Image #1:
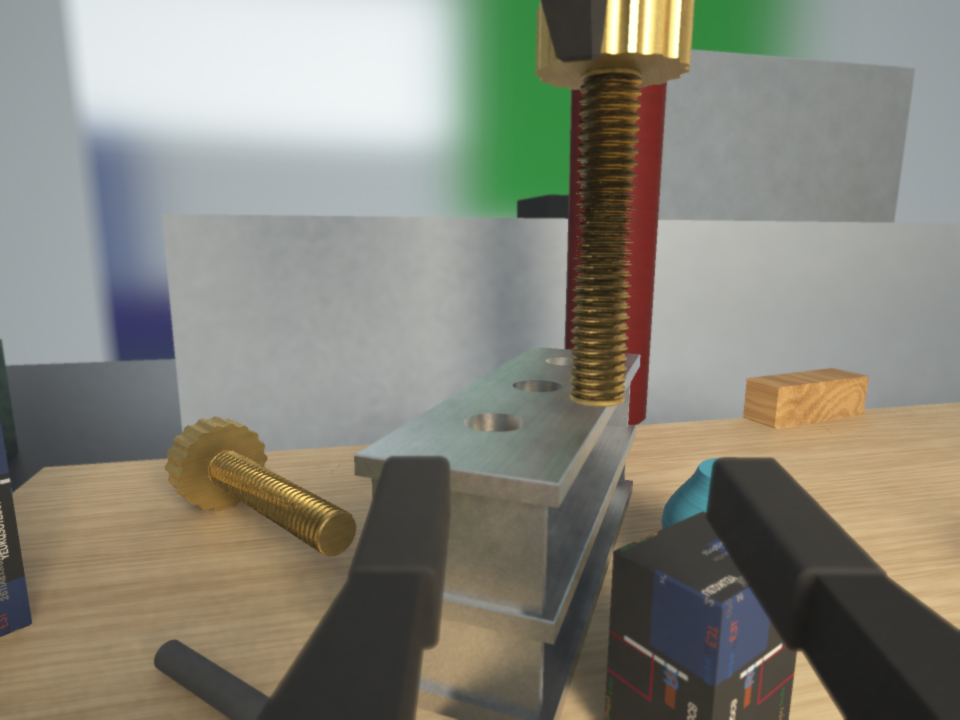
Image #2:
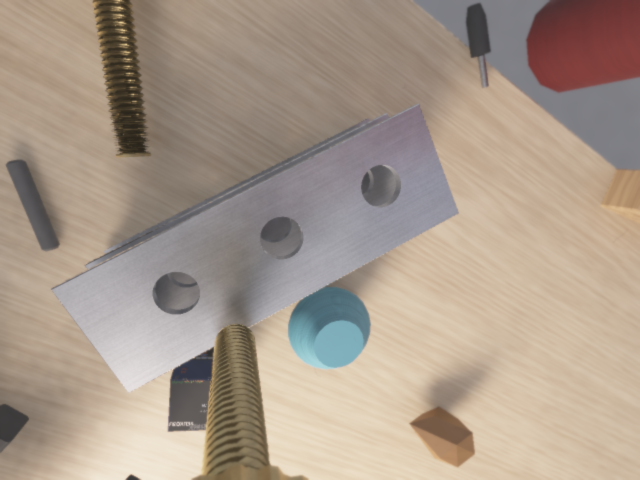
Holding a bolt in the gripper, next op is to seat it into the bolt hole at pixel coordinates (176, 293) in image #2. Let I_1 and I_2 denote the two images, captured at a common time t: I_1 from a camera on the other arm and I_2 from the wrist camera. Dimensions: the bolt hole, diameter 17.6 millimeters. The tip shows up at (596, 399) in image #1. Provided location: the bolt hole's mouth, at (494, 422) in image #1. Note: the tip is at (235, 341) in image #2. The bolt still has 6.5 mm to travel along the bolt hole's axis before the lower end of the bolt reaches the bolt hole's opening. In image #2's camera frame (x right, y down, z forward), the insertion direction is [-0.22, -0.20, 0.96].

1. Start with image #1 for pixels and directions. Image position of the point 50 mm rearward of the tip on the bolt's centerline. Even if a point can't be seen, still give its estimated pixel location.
(604, 218)

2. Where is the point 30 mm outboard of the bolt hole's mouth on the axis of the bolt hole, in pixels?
(495, 317)

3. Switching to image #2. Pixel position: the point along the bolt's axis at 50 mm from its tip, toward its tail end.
(235, 424)

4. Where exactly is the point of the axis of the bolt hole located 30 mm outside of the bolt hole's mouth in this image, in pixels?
(163, 325)

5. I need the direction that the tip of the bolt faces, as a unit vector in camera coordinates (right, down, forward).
[-0.22, -0.20, 0.96]

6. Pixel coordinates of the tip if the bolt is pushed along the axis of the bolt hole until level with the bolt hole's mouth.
(235, 334)

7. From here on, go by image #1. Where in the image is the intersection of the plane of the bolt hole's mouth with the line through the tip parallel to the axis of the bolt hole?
(595, 421)

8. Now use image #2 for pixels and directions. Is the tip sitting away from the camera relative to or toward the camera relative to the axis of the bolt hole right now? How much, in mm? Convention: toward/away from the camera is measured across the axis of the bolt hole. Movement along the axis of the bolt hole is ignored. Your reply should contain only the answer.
away, 14.4 mm

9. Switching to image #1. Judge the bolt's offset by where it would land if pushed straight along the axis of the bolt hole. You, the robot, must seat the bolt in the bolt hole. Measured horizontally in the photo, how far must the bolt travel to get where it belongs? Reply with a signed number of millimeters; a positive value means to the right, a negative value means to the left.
-28.6 mm
